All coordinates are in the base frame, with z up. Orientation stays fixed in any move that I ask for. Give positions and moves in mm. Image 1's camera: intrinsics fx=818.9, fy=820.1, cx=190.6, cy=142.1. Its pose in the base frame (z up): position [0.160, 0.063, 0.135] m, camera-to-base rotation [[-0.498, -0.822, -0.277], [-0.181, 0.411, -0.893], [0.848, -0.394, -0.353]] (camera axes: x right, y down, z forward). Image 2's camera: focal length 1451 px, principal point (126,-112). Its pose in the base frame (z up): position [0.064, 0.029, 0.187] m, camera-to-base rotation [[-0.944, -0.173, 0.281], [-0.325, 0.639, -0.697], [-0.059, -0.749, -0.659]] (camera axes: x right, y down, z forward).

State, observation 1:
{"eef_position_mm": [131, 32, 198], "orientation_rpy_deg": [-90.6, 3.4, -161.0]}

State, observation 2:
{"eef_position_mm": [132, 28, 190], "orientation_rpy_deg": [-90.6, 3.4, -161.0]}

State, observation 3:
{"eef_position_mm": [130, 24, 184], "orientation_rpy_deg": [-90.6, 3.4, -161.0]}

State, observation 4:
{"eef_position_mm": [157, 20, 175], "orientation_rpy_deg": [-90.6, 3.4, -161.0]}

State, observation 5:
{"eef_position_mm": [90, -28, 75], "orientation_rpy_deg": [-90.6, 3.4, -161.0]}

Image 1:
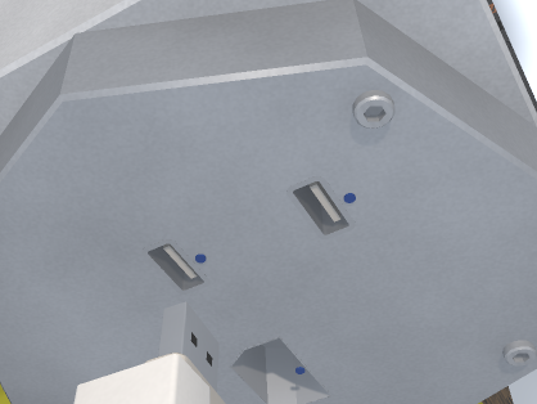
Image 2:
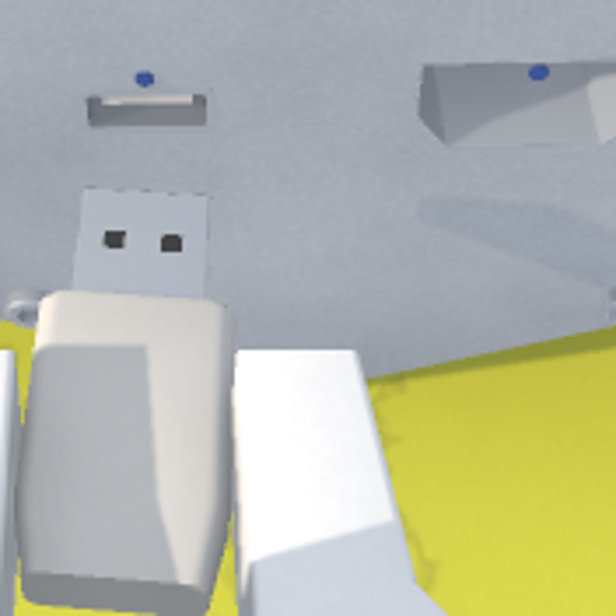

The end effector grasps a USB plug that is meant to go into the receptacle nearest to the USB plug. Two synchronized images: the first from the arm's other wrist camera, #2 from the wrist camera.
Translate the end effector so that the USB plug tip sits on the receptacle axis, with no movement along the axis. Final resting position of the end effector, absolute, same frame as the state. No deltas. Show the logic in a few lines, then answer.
Now at [90, -28, 75]
Move by [0, 0, -4]
x: 90 + 0 = 90
y: -28 + 0 = -28
z: 75 - 4 = 71
So: [90, -28, 71]

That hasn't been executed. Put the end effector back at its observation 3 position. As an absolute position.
[130, 24, 184]

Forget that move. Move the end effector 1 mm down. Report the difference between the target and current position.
[0, 0, -1]
